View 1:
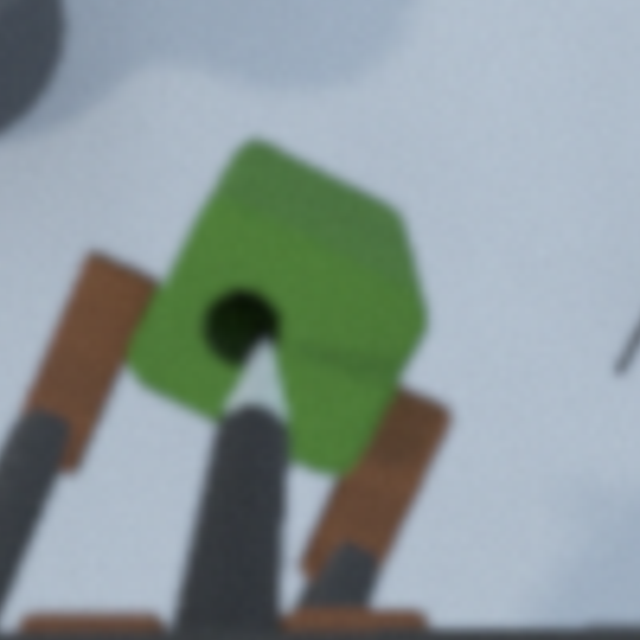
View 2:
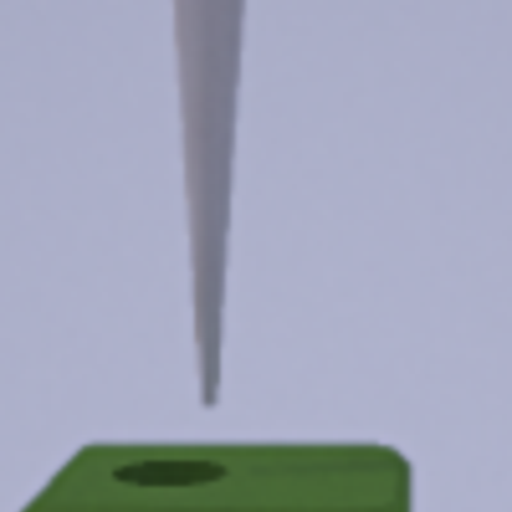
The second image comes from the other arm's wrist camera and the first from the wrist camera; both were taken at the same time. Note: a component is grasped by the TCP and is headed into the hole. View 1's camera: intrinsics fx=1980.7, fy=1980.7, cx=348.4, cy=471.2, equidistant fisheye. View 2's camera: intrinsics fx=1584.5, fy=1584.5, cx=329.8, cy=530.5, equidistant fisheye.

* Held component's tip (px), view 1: (265, 349)
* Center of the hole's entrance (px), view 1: (242, 328)
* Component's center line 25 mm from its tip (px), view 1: (258, 396)
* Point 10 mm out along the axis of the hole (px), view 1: (237, 343)
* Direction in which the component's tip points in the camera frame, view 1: [-0.01, -0.26, 0.97]
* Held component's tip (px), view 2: (209, 404)
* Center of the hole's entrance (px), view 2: (170, 472)
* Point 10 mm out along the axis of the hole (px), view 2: (167, 354)
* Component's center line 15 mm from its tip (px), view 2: (208, 224)
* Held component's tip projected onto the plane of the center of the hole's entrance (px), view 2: (210, 472)
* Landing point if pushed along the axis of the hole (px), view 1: (267, 340)
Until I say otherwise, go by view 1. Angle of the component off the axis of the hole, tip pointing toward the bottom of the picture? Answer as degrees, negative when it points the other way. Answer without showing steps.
-1
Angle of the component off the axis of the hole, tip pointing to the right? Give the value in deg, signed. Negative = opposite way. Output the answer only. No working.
0
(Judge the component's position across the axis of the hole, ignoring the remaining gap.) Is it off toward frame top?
No
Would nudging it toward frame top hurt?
No
